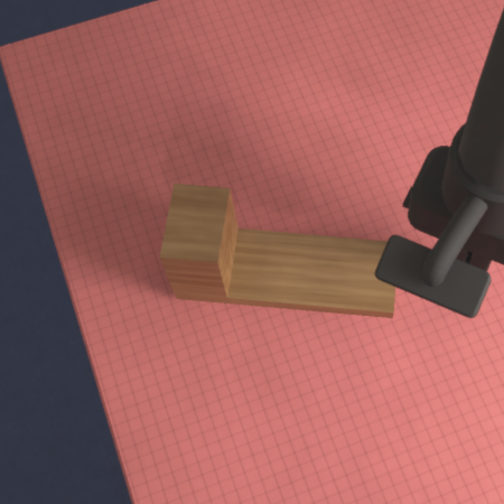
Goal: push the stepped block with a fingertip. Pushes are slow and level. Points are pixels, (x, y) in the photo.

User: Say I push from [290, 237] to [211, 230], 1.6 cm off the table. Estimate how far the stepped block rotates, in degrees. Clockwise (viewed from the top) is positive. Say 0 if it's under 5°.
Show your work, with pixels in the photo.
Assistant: In the photo, it goes mostly left.
The center of mass is at [239, 254]. Projected to the push's height, it's at [240, 260].
The push's line passes above the center of mass.
Pushing left, above the center of mass, turns it counterclockwise.
Answer: -37
